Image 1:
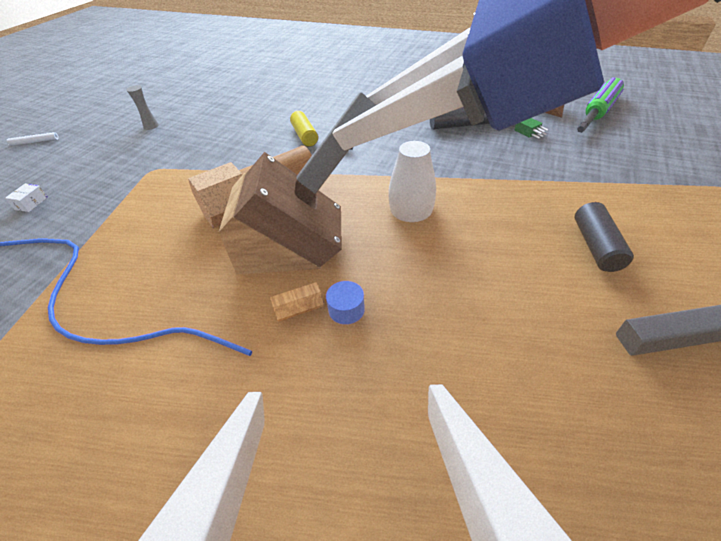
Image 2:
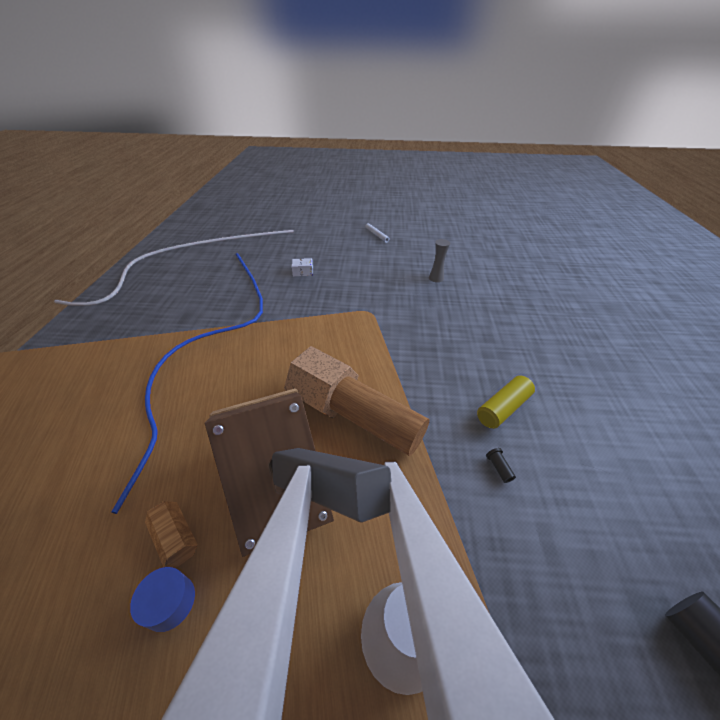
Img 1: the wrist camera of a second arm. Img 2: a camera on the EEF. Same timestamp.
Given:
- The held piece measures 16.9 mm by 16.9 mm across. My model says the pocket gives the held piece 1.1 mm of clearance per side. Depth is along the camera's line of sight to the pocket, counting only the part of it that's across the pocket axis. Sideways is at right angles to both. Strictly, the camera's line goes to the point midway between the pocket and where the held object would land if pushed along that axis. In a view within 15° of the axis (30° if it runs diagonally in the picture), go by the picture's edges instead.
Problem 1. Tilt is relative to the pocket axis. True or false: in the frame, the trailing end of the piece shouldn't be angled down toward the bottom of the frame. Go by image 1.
False
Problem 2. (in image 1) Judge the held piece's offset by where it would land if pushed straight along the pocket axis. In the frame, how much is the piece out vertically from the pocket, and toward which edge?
5 mm, toward the top edge
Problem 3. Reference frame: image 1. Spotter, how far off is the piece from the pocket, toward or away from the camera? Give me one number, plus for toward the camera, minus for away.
+2 mm
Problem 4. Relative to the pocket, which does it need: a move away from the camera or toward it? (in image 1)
away
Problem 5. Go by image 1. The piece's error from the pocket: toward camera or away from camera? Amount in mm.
Toward camera, 2 mm.
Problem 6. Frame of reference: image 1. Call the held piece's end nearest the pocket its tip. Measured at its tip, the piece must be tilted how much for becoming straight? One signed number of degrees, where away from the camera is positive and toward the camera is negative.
+20.4°
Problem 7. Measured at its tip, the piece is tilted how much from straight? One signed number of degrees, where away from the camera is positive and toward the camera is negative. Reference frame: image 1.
-20.4°
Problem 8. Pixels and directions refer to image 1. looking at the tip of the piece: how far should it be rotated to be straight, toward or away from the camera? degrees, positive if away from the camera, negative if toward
+20.4°
